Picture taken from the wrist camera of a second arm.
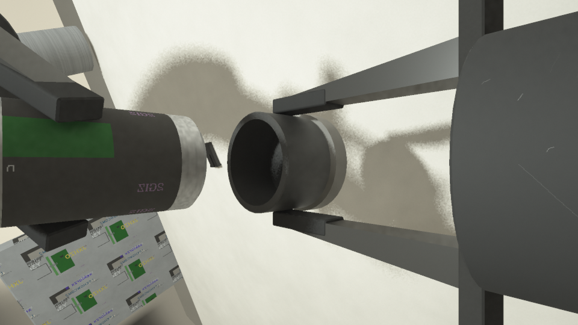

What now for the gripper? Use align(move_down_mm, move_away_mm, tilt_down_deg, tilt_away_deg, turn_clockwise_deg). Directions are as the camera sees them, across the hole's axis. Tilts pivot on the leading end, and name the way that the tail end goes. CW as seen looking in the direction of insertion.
align(0.0, 0.0, 0, 0, 0)
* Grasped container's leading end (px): (187, 162)
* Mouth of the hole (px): (253, 162)
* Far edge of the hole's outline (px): (230, 162)
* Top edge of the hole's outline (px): (253, 119)
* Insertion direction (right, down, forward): [0.73, 0.00, 0.68]
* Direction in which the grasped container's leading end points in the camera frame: [0.73, 0.00, 0.68]
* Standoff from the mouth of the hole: 29.9 mm
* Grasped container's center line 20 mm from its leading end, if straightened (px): (127, 162)
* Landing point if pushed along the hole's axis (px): (253, 162)
